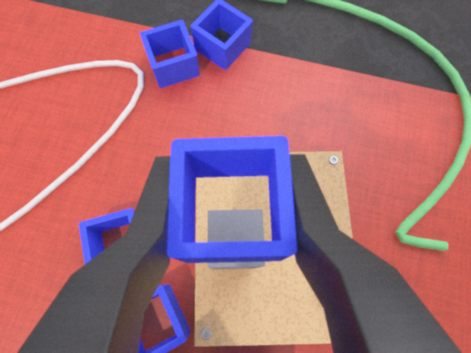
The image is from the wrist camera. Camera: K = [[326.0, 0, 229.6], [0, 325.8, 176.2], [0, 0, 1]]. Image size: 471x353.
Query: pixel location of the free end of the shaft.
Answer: (235, 237)
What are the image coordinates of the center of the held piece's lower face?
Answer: (232, 212)
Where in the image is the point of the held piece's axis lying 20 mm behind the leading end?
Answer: (230, 194)
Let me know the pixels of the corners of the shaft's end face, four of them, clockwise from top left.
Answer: (207, 210), (262, 209), (265, 266), (207, 267)
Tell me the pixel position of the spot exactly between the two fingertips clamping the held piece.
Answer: (230, 172)
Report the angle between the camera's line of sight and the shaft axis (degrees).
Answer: 6°
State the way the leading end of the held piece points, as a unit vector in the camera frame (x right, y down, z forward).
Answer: [0.03, 0.31, 0.95]
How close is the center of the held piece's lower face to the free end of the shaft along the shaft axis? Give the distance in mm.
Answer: Hard to tell from nearly end-on: roughly 17 to 29 mm. A side view would settle it.
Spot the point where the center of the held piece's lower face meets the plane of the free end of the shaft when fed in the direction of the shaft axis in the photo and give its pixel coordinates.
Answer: (231, 224)
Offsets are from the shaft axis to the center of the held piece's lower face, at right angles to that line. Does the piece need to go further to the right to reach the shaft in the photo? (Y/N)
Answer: Y
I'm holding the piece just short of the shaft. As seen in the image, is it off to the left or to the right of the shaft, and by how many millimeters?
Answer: To the left, 1.5 mm
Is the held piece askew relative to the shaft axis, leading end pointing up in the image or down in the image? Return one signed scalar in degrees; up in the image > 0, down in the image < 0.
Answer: -1
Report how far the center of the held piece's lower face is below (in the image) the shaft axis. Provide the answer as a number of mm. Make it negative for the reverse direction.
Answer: -4.6
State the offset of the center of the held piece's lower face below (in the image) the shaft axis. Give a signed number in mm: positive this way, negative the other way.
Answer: -4.6
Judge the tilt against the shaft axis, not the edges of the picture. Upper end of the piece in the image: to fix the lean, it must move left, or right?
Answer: right
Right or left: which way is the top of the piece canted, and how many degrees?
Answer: Left, 2 degrees
